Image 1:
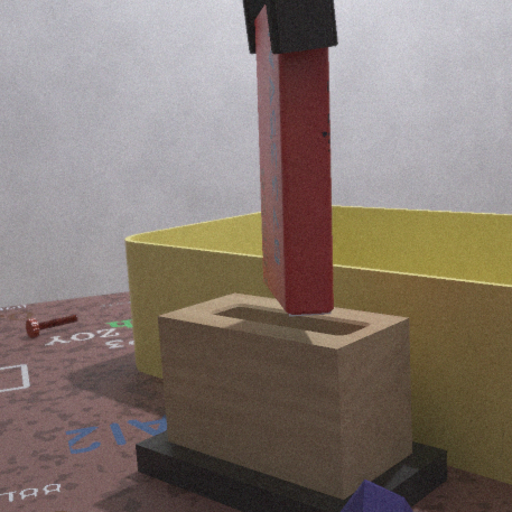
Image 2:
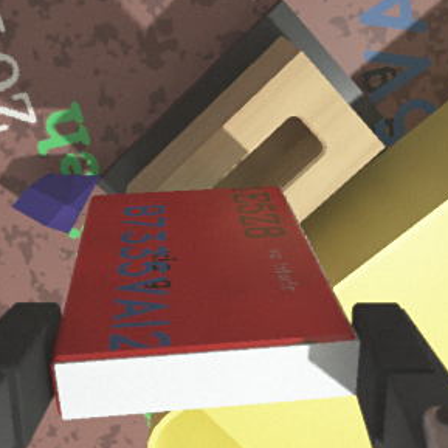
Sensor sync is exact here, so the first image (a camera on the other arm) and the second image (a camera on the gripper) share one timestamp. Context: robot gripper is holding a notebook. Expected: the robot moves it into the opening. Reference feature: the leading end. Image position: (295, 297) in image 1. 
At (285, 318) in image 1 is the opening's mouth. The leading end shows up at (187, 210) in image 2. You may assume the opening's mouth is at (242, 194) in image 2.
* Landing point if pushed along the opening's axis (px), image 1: (296, 331)
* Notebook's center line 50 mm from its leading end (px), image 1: (291, 141)
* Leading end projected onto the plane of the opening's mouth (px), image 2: (187, 199)
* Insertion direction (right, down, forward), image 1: [0.06, 0.98, 0.19]
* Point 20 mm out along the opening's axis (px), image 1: (282, 261)
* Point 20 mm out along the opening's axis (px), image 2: (247, 214)

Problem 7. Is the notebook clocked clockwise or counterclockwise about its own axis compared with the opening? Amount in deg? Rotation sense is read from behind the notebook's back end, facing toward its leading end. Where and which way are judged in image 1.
Clockwise, 42 deg
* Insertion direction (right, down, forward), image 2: [-0.08, -0.38, 0.92]

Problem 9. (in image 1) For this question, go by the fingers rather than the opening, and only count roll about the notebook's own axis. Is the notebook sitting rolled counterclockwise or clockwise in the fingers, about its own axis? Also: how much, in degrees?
Counterclockwise, 1 deg

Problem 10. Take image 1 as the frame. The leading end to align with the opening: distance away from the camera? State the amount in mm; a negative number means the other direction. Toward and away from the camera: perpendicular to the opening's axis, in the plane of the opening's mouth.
17

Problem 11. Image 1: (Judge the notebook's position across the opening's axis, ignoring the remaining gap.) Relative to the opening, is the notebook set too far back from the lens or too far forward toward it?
Too far forward toward the lens, 17 mm.
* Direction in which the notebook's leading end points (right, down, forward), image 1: [0.03, 0.99, 0.14]
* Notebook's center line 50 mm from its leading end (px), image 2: (196, 282)

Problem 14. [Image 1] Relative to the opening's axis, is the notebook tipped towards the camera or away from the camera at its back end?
Away

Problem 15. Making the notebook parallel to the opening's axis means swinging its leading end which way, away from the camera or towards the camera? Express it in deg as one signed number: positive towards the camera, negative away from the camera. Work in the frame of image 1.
-3

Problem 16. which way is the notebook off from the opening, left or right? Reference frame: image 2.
left
